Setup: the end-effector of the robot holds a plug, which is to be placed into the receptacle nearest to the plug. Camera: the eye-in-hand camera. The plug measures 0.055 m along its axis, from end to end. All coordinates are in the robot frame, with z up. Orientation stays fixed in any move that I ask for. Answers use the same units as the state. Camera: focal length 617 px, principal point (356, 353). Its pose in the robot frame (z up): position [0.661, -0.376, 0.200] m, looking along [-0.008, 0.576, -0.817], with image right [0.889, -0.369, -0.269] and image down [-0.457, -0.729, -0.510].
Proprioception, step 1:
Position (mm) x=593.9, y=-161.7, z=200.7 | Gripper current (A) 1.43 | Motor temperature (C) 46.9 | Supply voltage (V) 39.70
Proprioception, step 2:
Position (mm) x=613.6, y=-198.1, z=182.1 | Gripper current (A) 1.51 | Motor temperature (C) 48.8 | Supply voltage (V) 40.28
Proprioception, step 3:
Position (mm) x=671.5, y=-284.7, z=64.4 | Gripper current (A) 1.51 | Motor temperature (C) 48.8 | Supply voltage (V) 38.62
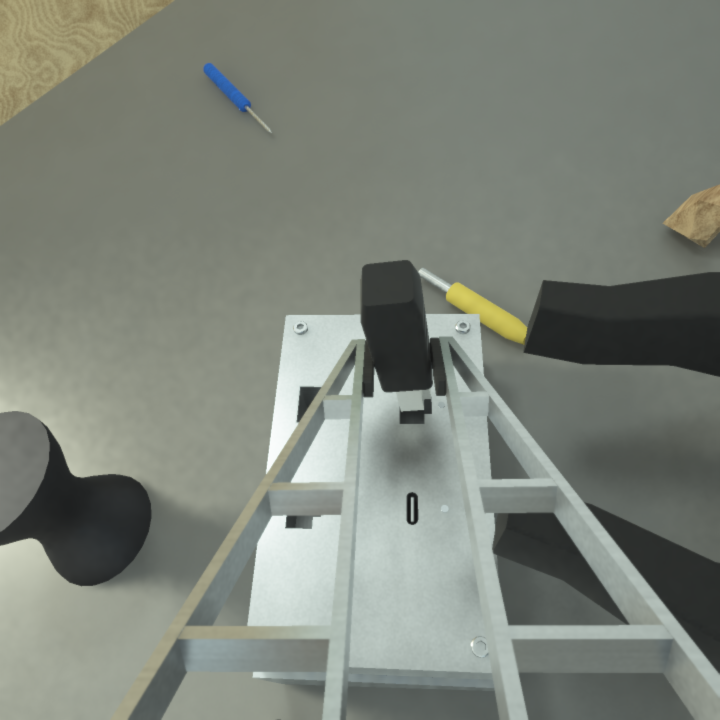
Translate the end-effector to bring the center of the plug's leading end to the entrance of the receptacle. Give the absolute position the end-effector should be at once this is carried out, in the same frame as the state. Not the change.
x=670.0, y=-285.9, z=60.0

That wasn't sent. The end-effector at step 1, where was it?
x=593.9, y=-161.7, z=200.7

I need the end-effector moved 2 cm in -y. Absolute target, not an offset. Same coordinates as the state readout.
x=671.5, y=-304.7, z=64.4
